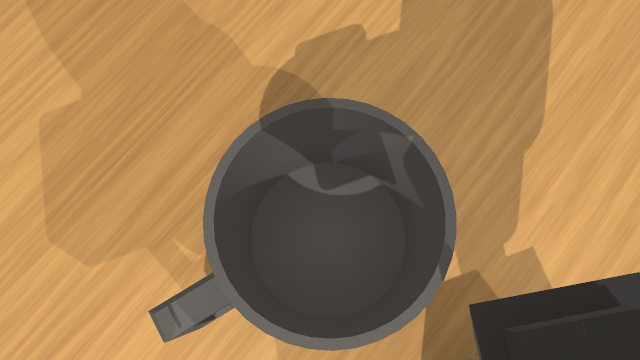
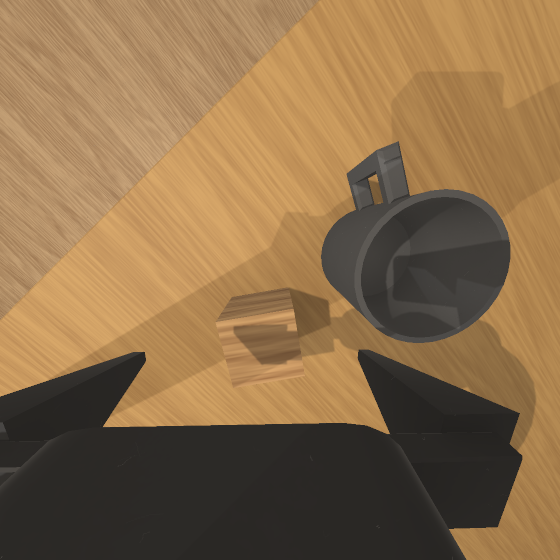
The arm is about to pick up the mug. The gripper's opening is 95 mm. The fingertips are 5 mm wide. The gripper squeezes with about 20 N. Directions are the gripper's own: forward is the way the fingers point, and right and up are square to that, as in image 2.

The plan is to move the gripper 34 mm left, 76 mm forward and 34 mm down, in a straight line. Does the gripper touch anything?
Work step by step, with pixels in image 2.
Path of the gripper's tip: [253, 355] to [223, 338]
Height above the table: 102 mm to 26 mm
After 57 mm, a finger hits the wooden cube at [298, 339].
Answer: Yes

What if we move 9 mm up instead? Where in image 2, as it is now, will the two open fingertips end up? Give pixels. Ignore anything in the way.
[142, 338] and [359, 336]

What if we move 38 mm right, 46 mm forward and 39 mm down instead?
[247, 365] and [379, 364]

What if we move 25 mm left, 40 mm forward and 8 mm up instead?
[142, 306] and [294, 305]

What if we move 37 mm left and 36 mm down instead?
[79, 424] and [276, 420]

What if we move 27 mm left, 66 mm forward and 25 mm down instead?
[166, 334] and [288, 333]

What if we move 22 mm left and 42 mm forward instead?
[150, 317] and [299, 316]
